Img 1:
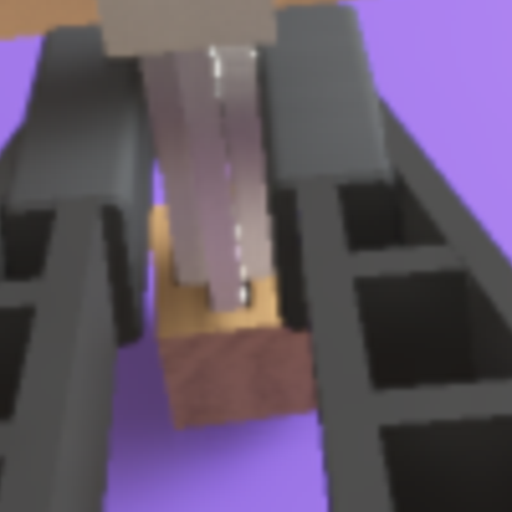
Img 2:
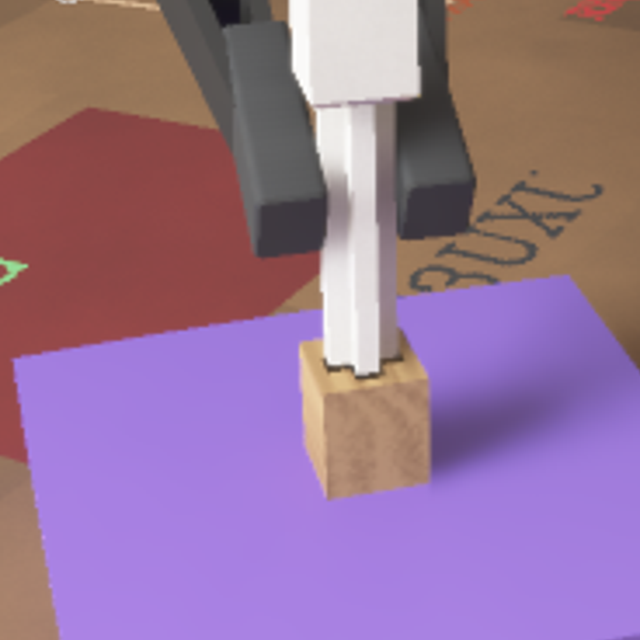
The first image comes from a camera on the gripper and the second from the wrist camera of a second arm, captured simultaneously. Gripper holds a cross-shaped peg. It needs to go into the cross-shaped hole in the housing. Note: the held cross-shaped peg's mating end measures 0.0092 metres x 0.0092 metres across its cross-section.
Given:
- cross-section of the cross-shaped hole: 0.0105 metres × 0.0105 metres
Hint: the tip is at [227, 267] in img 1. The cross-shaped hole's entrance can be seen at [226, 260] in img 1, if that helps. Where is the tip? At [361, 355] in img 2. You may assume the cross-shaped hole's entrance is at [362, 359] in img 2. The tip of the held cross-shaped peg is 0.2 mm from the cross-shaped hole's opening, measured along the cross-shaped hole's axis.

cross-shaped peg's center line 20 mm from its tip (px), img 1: [209, 135]
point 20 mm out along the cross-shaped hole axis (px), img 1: [208, 129]
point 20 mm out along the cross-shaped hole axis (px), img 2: [359, 223]
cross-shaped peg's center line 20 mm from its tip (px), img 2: [357, 219]
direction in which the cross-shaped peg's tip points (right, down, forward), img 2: [-0.02, 0.76, 0.65]
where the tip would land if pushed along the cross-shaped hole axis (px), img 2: [361, 356]
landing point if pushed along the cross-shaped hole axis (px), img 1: [227, 268]
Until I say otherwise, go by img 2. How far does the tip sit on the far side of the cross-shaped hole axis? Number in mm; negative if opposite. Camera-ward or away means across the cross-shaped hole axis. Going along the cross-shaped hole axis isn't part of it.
0.8
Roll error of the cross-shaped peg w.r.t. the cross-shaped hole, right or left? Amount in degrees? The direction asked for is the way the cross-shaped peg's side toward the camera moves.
2° left
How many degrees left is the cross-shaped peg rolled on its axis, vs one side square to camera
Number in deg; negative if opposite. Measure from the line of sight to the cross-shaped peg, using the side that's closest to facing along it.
-11
